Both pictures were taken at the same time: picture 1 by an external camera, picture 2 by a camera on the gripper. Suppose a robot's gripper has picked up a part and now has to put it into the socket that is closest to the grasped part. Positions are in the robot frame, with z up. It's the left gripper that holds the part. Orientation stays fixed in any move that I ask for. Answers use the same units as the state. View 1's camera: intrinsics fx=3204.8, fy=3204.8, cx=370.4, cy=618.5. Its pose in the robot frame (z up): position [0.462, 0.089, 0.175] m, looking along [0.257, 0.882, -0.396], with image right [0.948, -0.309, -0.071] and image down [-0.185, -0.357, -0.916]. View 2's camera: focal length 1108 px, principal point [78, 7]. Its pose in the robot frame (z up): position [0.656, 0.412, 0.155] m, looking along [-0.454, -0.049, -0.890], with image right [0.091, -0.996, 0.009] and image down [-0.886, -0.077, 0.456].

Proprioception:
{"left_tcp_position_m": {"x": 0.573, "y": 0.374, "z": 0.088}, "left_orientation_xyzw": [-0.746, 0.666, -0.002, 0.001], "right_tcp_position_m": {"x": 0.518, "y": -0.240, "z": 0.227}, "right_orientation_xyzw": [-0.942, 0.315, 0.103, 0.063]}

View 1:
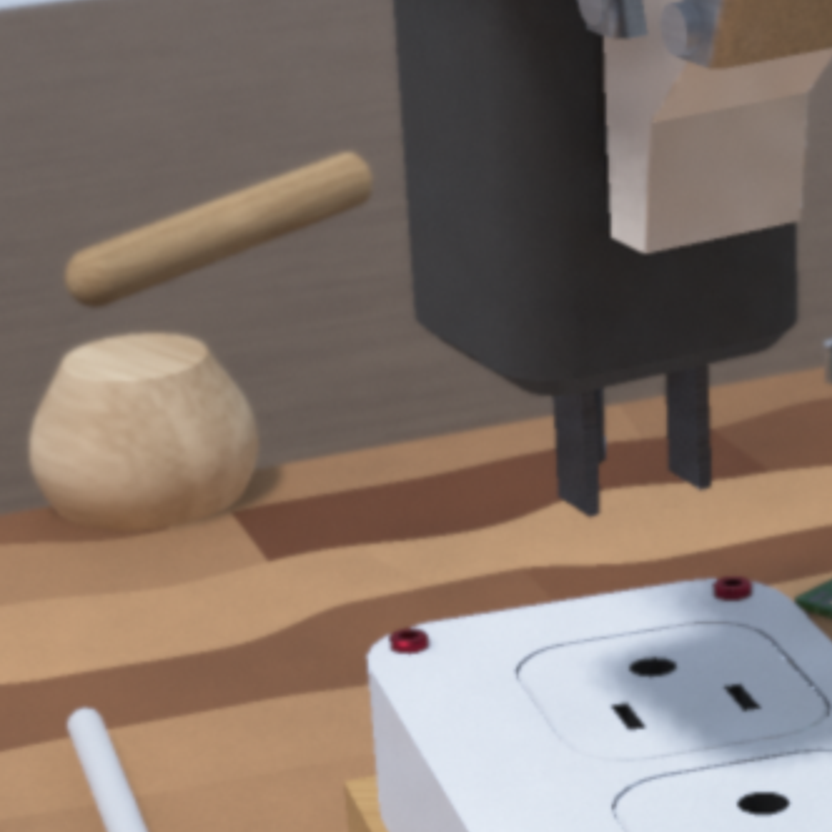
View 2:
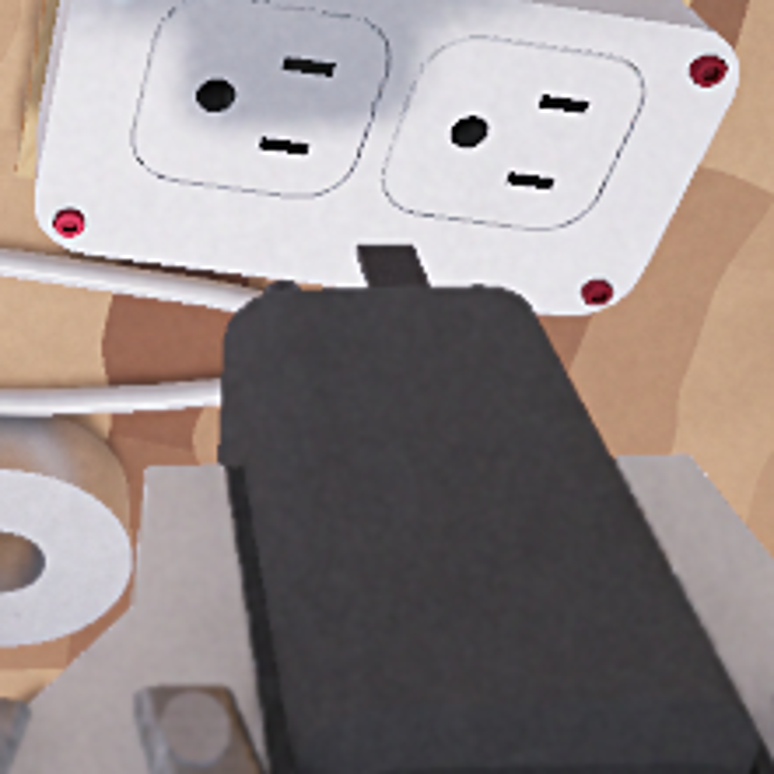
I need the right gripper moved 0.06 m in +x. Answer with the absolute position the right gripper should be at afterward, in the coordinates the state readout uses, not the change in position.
{"x": 0.578, "y": -0.240, "z": 0.227}

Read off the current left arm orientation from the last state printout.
[-0.746, 0.666, -0.002, 0.001]
